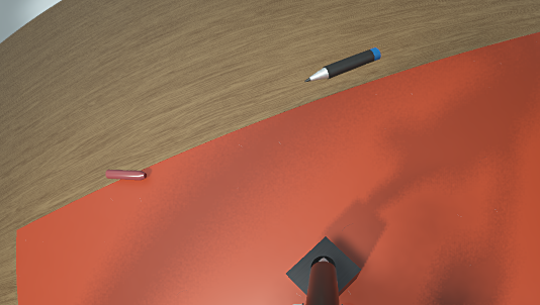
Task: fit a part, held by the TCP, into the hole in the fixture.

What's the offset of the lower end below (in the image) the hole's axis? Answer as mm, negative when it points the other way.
-6.2
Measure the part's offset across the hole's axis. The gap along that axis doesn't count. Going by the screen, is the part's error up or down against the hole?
The error is up on the screen.
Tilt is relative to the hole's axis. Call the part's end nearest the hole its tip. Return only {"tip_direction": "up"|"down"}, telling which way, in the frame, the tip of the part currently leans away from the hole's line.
{"tip_direction": "up"}
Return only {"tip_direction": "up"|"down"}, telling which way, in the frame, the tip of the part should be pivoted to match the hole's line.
{"tip_direction": "down"}
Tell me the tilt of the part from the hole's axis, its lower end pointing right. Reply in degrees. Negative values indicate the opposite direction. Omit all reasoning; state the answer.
-1
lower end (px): (323, 258)
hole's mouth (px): (323, 267)
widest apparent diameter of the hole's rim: 25 px
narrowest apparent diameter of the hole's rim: 24 px
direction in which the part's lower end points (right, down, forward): [0.01, -0.02, 1.00]
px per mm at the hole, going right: 1.5
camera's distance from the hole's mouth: 21.4 cm
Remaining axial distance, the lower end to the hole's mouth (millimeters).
Unclear when looking along the axis: probably 0 to 13 mm. A side view would settle it.
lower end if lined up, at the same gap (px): (323, 266)
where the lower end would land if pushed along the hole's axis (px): (323, 258)
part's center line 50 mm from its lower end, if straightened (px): (320, 238)
